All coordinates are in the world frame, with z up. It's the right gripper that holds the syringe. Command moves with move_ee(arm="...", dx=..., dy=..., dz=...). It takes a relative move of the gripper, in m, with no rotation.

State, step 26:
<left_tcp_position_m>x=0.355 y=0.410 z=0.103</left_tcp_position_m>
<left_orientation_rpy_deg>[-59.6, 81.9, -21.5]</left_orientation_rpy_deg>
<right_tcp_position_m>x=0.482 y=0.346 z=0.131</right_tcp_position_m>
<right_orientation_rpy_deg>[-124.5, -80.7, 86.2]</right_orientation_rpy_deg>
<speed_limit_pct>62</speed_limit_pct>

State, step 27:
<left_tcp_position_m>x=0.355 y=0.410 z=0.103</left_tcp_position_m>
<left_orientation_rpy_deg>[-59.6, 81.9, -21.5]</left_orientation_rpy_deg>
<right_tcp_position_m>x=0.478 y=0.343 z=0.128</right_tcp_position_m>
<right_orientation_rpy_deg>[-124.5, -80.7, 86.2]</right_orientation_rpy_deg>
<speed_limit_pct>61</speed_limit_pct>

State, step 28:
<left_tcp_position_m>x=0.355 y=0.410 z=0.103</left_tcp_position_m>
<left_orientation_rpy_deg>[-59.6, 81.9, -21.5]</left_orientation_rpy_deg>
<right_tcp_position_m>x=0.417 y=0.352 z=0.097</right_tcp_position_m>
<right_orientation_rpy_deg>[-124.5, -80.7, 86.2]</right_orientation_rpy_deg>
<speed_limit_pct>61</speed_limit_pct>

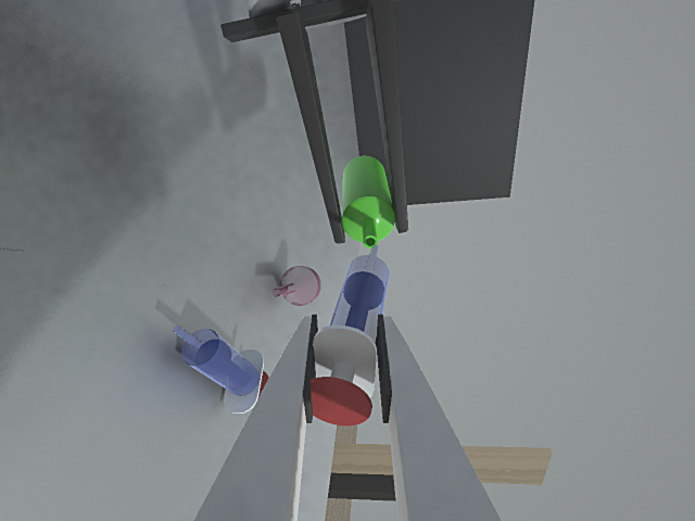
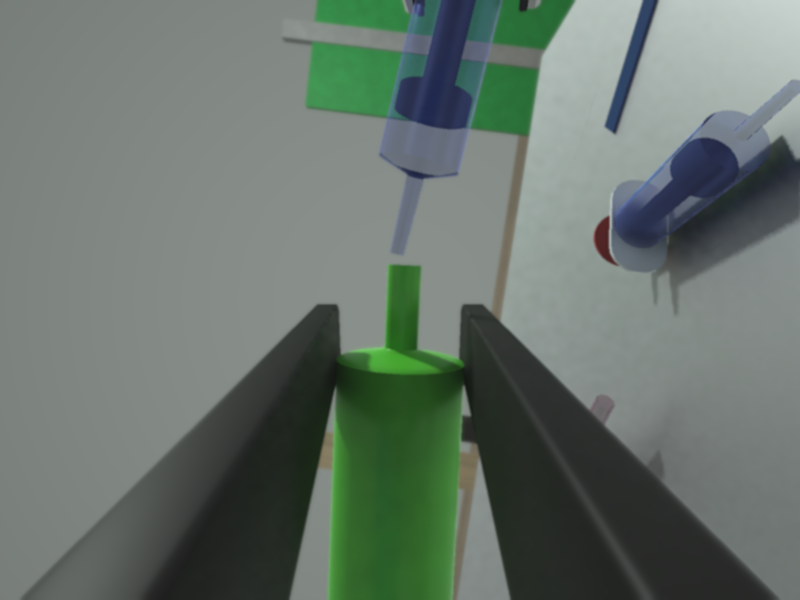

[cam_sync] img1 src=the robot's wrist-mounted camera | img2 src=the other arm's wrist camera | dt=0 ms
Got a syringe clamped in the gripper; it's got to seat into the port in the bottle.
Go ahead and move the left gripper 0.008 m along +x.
move_ee(arm="left", dx=0.008, dy=0.000, dz=0.000)
